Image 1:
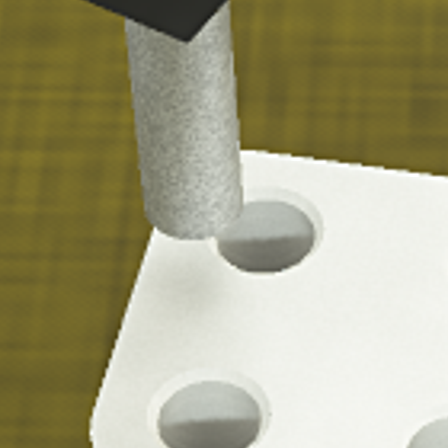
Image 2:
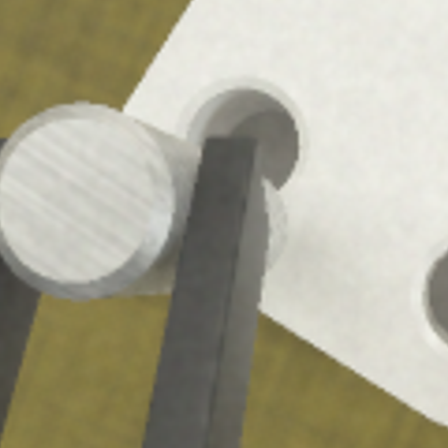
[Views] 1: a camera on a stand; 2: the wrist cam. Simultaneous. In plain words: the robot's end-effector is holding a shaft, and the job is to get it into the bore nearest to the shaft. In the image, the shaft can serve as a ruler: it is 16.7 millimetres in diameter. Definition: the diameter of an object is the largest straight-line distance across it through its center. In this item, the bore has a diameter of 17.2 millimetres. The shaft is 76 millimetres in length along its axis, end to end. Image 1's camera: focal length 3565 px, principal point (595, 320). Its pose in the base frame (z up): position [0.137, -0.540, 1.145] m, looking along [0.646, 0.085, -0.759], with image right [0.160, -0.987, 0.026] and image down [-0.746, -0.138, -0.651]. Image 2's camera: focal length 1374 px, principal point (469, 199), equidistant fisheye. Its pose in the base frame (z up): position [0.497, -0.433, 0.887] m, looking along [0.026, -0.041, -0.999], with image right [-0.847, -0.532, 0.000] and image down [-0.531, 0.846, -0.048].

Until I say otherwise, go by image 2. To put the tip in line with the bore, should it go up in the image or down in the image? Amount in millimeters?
Up, 12.2 mm
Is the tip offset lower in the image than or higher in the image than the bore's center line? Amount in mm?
Lower, 12.2 mm
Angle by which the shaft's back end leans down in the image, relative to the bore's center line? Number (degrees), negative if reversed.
0
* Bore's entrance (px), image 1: (264, 230)
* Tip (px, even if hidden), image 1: (194, 209)
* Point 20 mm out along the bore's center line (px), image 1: (259, 149)
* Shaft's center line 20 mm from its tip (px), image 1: (187, 127)
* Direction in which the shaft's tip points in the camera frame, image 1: [-0.03, 0.65, 0.76]
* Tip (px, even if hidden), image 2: (229, 226)
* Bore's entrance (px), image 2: (240, 144)
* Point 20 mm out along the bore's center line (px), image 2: (214, 131)
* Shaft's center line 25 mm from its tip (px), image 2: (193, 220)
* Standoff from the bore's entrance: 10.6 mm
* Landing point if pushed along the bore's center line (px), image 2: (242, 228)
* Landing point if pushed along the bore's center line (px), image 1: (198, 251)
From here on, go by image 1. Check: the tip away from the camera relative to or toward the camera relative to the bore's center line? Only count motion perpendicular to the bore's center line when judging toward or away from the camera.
Toward
